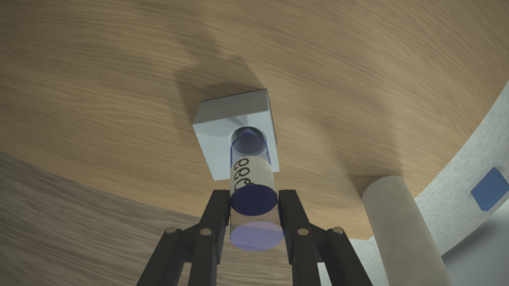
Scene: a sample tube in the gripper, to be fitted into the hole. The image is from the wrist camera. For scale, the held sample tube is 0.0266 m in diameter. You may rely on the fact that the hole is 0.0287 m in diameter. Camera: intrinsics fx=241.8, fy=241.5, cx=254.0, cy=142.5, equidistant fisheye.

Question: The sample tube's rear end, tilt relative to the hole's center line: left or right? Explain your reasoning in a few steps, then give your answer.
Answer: Tip at (247, 132)
50 mm back along its center line: (251, 174)
If it were straight, that would be at (245, 173)
The difference has a component of 5.7 px right
At about 1.6 px/mm, that's 5.7 / 1.6 = 3.6 mm
Its rear end leans asin(3.6 / 50) = 4° that way, so its tip points left
So: right
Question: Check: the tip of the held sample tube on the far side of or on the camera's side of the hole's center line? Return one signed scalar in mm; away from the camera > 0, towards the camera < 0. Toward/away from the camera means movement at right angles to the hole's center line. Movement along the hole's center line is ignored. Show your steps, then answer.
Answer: Tip at (247, 132), hole at (247, 142)
Gap along the axis ≈ 5.5 mm
Pushed straight in, it lands at (247, 128)
Its miss has a component of 13.2 px towards the camera
Scale that way ≈ 1.02 px/mm
Offset = 13.2 / 1.02 = 12.9 mm
So: -12.9
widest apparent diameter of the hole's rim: 34 px
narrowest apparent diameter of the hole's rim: 28 px
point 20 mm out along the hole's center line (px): (246, 156)
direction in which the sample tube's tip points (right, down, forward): [-0.07, -0.56, 0.83]
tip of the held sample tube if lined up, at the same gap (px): (247, 145)
